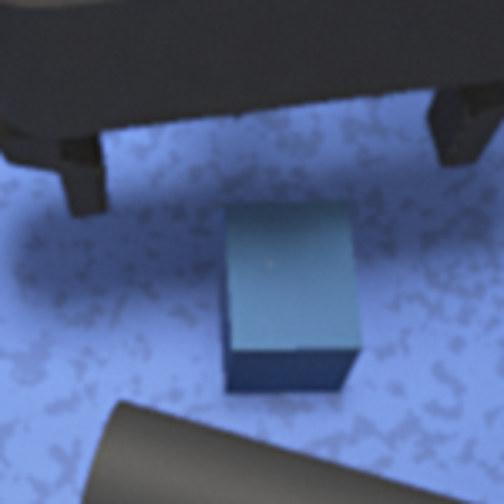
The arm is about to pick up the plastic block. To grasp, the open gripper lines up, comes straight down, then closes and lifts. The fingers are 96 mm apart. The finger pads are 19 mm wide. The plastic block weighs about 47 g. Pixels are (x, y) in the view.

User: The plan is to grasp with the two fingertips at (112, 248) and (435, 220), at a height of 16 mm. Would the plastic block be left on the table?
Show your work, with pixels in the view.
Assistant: Way in: clear.
The fingers overlap it by 17 mm from their tips.
Width at the pads: 34 mm
Once gripped, the pads press on it head-on.
Weight: about 47 g
Center of mass: (283, 299), 20 mm horizontally from the middle of where it's gripped
The pads can hold that.
Answer: No
